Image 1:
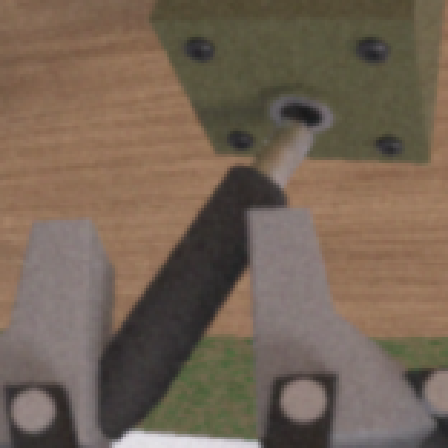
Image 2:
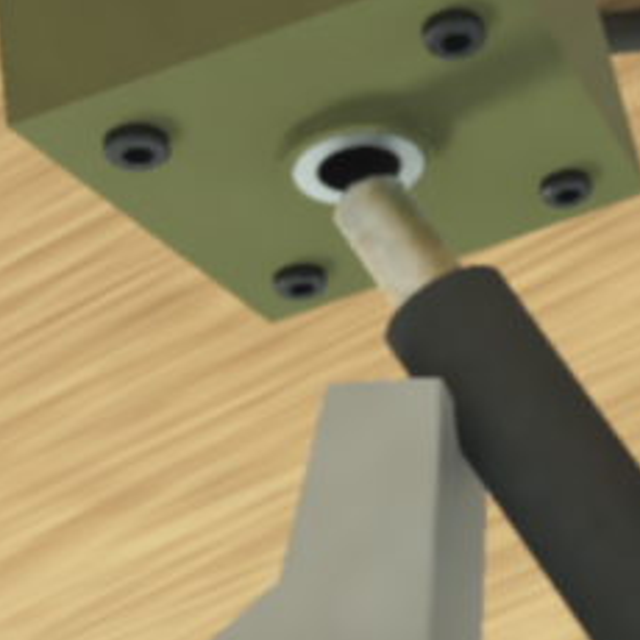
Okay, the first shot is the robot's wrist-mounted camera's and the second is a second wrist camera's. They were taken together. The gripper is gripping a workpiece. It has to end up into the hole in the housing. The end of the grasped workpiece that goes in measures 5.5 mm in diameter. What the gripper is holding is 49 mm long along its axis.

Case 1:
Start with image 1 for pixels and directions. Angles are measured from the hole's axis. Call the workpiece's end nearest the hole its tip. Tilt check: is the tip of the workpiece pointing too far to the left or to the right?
right
